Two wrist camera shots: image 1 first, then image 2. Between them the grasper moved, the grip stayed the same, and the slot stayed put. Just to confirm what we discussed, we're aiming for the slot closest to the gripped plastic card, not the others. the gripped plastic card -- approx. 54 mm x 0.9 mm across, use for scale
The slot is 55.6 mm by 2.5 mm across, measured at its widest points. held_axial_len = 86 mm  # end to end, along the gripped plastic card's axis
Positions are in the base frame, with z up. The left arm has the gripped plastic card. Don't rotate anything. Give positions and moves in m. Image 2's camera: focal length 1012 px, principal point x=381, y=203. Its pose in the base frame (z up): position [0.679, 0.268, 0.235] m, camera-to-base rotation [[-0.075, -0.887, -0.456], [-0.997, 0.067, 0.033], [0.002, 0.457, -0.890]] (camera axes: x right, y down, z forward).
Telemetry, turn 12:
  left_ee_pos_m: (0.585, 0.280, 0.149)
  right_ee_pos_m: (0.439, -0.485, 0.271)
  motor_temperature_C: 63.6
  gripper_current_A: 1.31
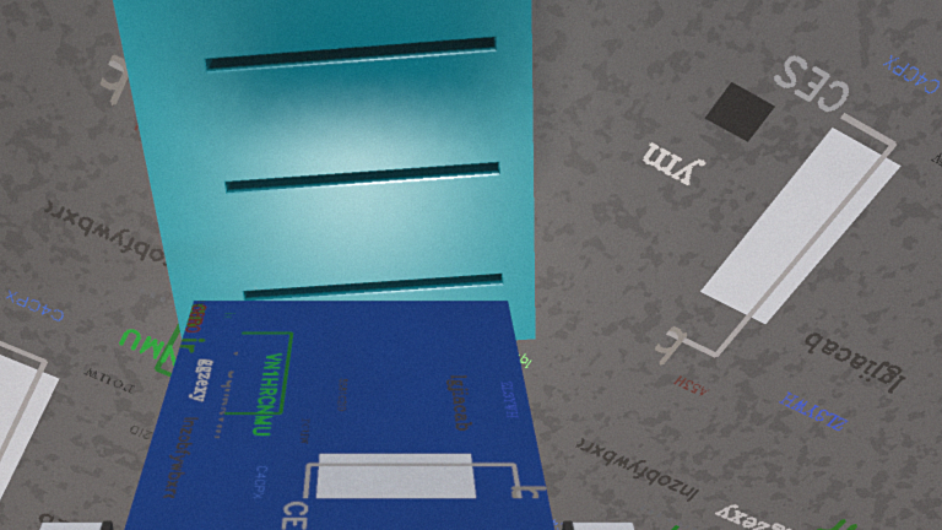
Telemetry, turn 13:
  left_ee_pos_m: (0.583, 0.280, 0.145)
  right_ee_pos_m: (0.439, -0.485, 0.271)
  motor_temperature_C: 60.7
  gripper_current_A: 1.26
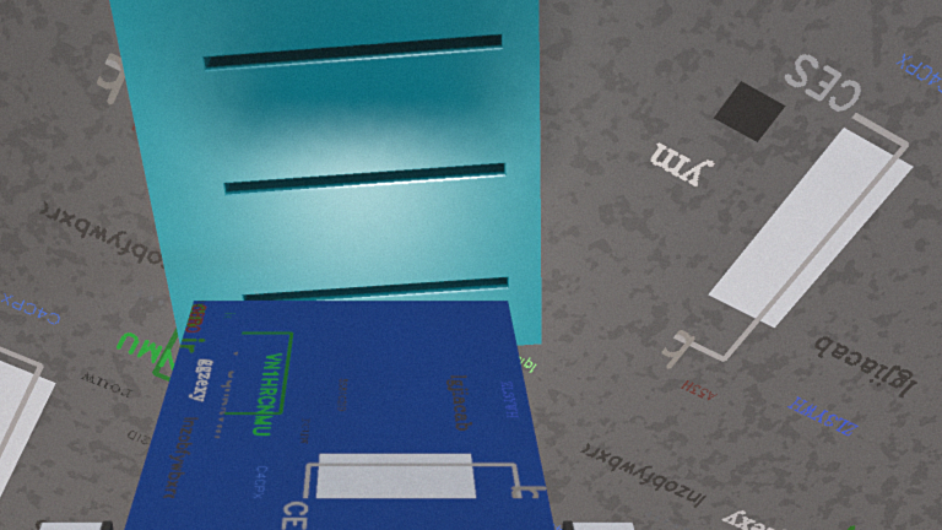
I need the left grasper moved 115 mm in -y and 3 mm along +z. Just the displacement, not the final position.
(0.000, -0.115, 0.003)

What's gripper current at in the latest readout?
1.26 A
